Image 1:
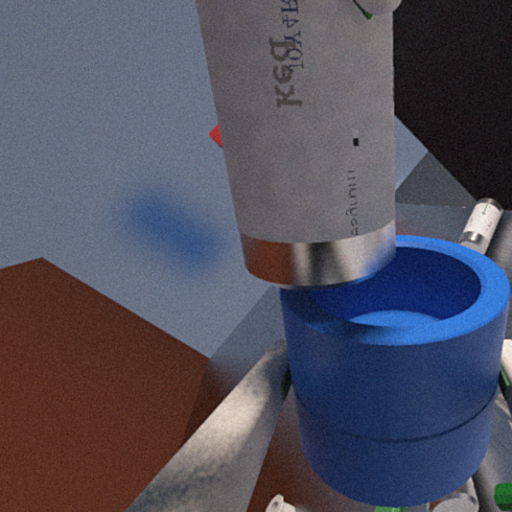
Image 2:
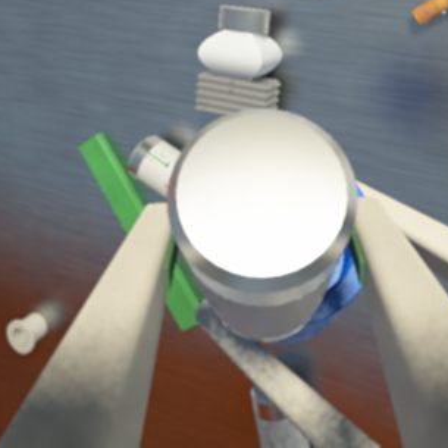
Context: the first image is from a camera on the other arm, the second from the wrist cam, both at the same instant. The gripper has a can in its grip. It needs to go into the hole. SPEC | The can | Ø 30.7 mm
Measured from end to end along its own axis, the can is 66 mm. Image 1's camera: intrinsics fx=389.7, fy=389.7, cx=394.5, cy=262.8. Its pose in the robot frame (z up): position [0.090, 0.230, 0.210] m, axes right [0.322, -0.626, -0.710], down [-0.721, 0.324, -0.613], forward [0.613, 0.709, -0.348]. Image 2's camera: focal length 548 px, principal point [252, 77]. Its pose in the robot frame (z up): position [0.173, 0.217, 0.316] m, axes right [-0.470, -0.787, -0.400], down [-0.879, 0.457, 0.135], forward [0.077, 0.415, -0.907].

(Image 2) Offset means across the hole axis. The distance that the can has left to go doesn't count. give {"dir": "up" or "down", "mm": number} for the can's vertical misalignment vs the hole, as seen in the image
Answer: {"dir": "down", "mm": 14.3}
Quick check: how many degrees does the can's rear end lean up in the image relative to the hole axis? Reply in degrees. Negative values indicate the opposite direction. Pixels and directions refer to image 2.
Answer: 0
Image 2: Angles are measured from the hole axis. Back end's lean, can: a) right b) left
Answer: b
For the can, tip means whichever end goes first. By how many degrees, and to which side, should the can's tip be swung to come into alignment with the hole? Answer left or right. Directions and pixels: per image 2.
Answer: 2 degrees, left
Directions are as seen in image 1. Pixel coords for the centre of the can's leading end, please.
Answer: [323, 261]
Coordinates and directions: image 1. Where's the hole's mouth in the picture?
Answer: [394, 274]
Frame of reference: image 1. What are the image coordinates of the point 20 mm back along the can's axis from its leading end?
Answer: [313, 164]
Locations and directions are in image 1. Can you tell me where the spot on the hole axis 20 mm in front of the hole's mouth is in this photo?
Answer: [394, 187]
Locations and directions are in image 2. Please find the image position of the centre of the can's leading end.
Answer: [264, 277]
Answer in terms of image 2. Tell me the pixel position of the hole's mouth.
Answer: [286, 228]
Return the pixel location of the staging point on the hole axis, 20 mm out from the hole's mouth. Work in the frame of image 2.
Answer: [290, 206]
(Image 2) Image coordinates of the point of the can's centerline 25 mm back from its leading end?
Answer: [263, 253]
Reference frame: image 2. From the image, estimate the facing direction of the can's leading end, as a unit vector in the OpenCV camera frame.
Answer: [0.03, 0.52, 0.85]
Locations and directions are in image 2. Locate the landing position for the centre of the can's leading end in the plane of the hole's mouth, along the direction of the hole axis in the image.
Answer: [264, 281]
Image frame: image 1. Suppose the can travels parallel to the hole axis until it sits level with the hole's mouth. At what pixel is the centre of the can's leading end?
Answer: [324, 283]
